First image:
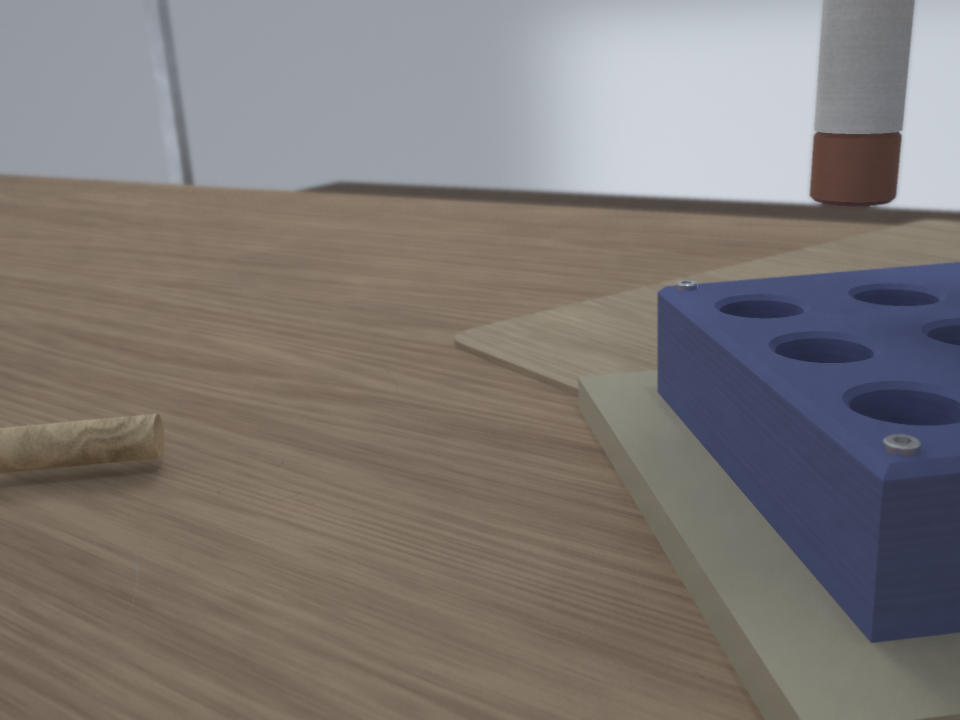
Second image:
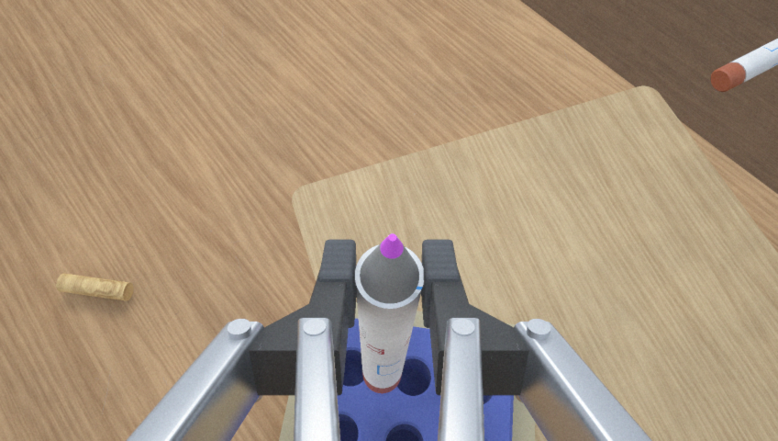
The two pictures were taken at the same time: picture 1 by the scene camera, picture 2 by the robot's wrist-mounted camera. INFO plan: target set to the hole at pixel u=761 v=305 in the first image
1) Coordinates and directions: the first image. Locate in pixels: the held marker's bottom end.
(851, 200)

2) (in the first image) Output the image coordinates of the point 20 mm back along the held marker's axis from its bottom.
(859, 101)

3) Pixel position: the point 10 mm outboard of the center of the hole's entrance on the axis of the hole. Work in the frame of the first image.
(762, 260)

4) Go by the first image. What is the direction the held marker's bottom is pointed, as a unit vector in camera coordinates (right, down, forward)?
[0.03, 0.95, 0.30]

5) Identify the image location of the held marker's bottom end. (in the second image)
(382, 374)

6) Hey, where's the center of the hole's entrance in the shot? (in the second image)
(350, 367)

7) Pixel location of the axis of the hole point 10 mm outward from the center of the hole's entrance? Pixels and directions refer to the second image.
(349, 362)

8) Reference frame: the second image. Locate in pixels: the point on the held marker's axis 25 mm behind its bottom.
(382, 362)

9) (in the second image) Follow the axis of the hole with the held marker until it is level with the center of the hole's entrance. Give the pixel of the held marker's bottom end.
(382, 383)

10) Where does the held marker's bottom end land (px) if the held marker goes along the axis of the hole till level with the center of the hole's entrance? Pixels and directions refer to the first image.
(845, 305)

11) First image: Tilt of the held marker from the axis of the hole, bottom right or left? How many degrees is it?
1° left

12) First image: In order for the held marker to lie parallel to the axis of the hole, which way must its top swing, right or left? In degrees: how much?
1° left
